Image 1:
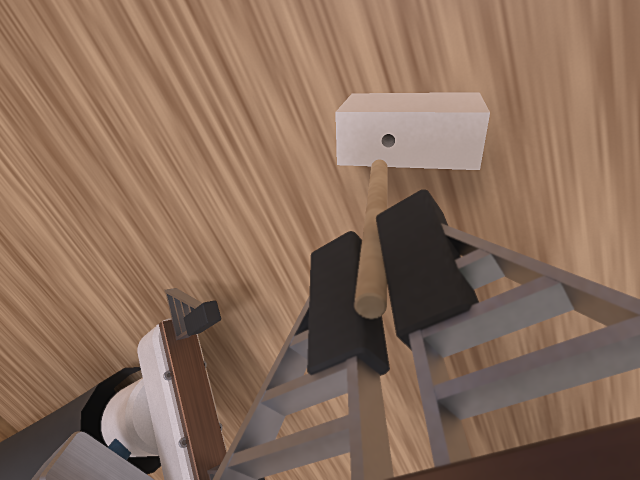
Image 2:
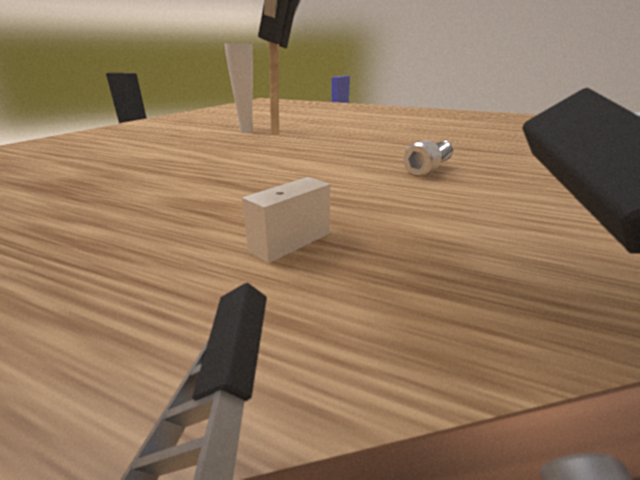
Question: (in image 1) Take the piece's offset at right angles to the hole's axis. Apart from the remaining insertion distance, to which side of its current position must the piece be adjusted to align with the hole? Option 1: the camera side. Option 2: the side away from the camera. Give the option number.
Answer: 2
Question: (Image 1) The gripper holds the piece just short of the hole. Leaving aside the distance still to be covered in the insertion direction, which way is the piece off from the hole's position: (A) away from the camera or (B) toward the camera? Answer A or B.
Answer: B
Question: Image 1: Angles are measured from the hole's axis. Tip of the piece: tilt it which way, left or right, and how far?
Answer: 4.4° to the right
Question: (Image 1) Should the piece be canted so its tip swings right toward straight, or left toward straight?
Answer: Right
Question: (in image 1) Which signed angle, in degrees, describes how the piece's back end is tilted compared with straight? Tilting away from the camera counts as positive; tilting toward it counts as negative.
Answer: -3.6°
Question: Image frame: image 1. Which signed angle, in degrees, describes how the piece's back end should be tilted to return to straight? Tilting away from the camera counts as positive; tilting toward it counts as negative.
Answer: +3.6°
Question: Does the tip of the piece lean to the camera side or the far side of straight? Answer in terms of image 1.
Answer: It leans to the far side, by 3.6°.
